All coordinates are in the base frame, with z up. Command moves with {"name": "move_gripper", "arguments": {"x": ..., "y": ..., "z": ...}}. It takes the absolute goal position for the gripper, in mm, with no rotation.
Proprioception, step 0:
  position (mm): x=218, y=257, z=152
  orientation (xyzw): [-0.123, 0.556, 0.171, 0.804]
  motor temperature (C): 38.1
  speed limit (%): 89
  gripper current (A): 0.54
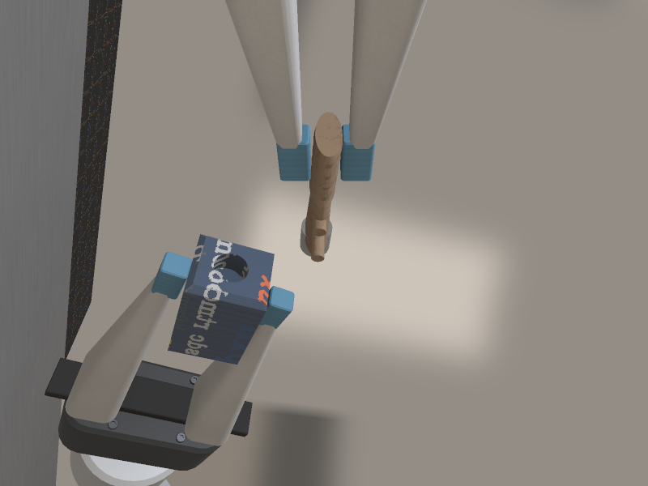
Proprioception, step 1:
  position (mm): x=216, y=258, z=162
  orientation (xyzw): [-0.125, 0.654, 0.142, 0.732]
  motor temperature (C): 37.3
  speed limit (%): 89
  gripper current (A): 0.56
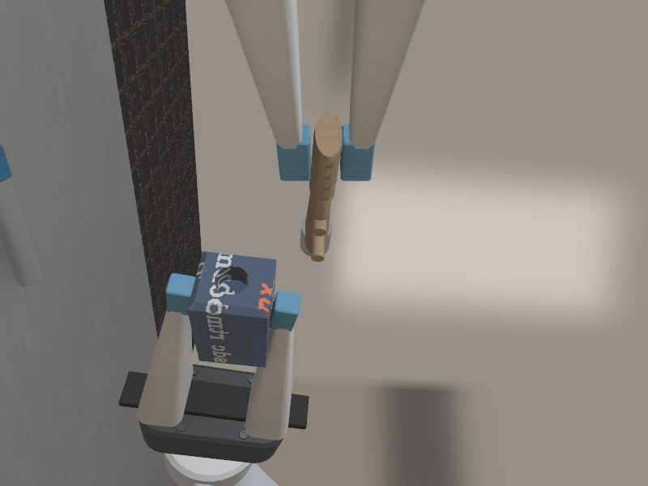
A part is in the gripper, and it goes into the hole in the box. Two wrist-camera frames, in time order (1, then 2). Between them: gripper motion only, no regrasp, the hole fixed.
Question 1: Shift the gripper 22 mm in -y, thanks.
{"name": "move_gripper", "arguments": {"x": 216, "y": 236, "z": 162}}
